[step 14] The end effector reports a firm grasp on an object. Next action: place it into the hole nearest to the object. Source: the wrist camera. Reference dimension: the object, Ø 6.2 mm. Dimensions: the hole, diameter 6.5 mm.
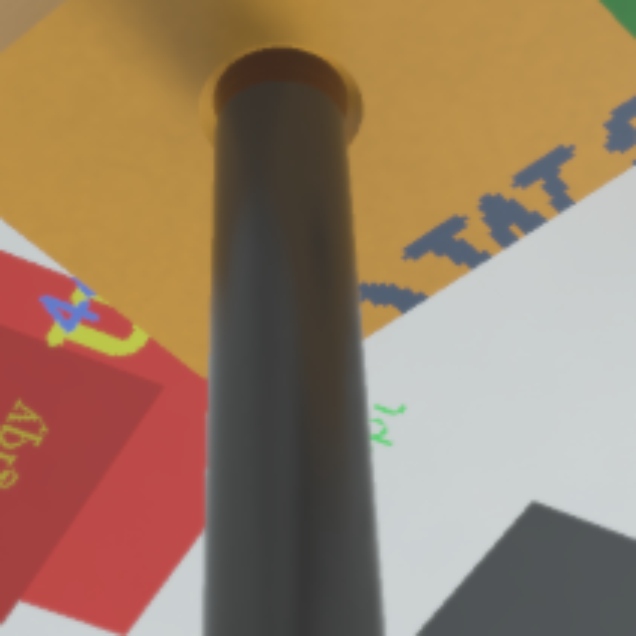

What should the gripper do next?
It's lined up and straight, so guide it straight in.
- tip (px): (280, 134)
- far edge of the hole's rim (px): (281, 164)
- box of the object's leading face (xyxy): [214, 80, 346, 185]
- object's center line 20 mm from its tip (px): (289, 473)
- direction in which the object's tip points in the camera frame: [0.02, -0.50, 0.87]
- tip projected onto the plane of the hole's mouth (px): (280, 111)
